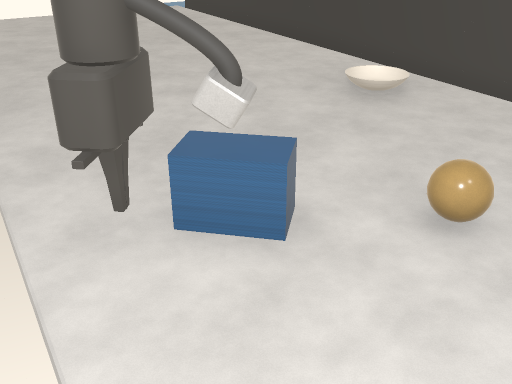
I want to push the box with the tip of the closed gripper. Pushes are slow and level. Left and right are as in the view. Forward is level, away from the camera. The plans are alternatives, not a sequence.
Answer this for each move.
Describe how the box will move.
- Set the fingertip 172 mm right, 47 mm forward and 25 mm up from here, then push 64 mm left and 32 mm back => It slides, and turns clockwise by about 20° (seen from above).
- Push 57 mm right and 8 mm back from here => It slides, and turns counterclockwise by about 5° (seen from above).
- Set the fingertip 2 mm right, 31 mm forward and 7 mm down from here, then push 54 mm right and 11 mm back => It slides along with almost no turn.
